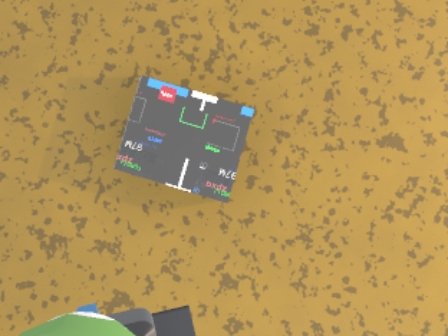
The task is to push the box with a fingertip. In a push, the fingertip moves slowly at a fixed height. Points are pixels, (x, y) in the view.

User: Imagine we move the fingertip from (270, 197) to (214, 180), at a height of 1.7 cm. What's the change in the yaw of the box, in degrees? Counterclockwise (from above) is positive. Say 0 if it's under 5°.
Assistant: -10
